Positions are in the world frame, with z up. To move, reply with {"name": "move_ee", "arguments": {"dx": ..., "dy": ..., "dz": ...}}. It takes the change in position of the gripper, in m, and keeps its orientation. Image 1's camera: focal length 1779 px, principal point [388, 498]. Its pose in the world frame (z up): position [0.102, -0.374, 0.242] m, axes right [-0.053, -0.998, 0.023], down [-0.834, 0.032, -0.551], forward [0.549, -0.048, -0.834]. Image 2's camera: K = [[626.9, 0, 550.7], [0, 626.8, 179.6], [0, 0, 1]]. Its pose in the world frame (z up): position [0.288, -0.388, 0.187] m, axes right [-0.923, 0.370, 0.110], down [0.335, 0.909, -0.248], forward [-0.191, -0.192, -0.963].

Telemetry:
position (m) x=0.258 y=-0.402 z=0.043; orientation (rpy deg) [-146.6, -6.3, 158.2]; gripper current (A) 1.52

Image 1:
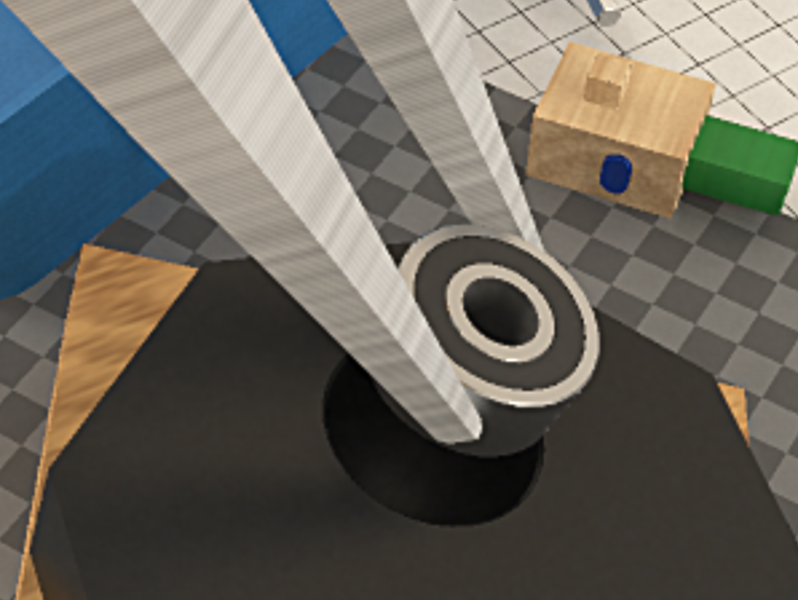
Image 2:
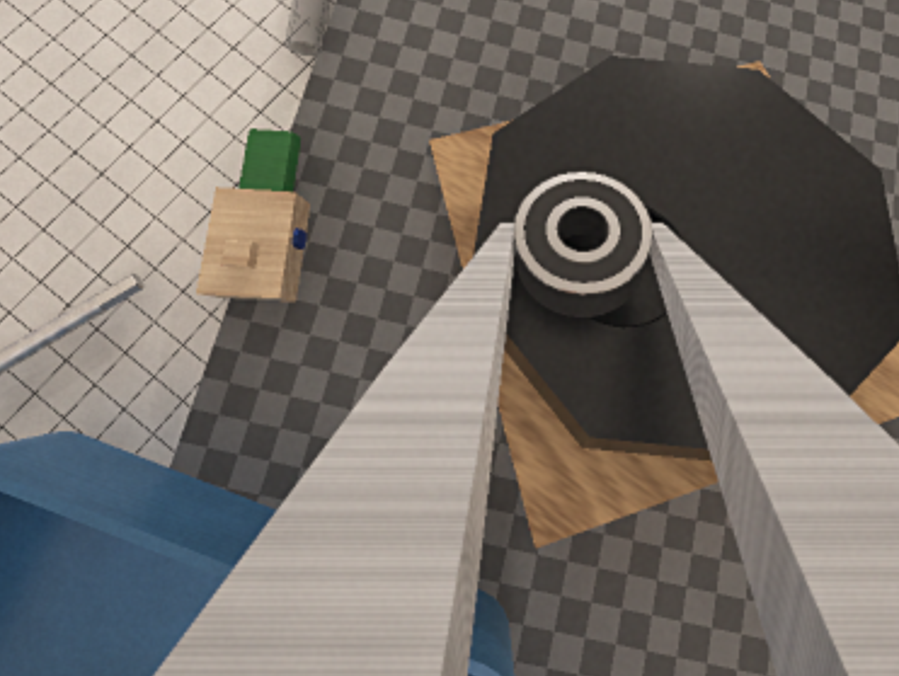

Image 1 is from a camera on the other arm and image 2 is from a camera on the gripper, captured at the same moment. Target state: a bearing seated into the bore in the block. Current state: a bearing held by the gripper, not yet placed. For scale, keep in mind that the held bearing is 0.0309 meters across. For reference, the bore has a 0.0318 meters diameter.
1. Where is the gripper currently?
x=0.258 y=-0.402 z=0.043
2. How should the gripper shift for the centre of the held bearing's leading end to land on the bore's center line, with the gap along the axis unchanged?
{"name": "move_ee", "arguments": {"dx": -0.009, "dy": 0.004, "dz": 0.001}}
